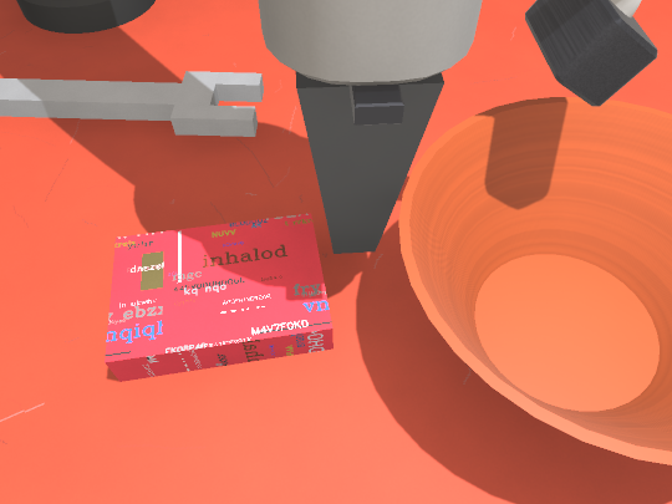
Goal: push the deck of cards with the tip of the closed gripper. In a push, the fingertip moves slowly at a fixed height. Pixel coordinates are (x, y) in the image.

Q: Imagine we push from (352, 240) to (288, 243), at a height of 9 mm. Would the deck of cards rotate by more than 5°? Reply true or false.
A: true
